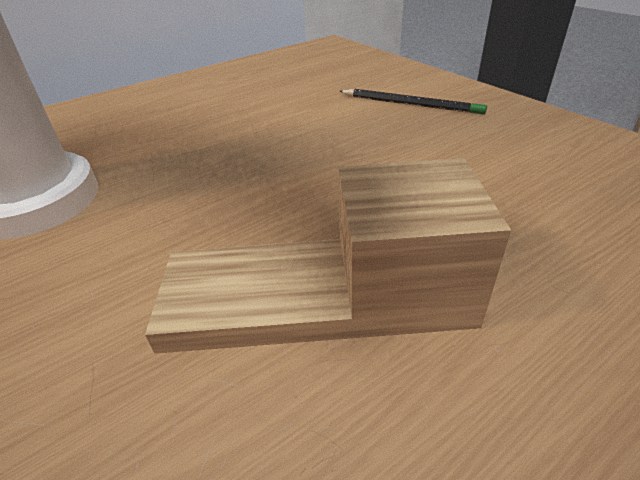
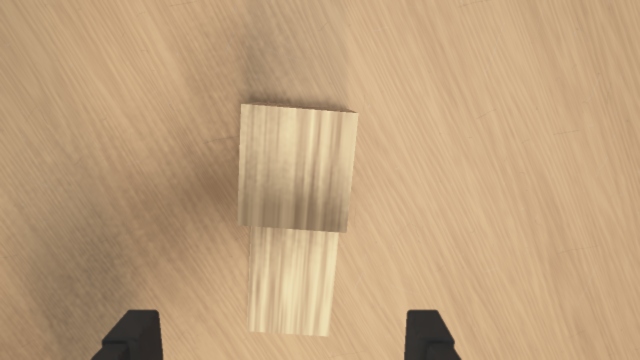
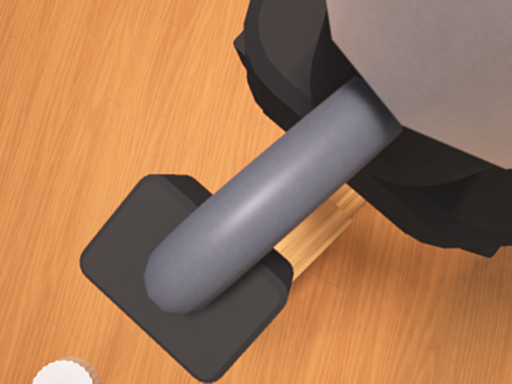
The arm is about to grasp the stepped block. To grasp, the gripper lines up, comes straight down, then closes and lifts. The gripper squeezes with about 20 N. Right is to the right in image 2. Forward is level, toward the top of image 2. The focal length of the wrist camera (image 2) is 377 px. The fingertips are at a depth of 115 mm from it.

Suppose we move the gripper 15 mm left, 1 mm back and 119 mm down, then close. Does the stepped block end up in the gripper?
No

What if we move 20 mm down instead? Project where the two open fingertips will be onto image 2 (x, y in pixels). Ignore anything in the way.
(184, 300) and (392, 300)

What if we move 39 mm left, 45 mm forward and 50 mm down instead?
(105, 161) and (288, 162)

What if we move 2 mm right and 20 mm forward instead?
(163, 275) and (415, 275)

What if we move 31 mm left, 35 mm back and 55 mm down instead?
(148, 328) and (307, 328)

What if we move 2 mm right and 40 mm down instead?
(205, 274) and (387, 274)

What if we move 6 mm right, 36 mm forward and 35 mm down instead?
(207, 190) and (404, 191)

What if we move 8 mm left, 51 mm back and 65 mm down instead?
(208, 344) and (355, 344)
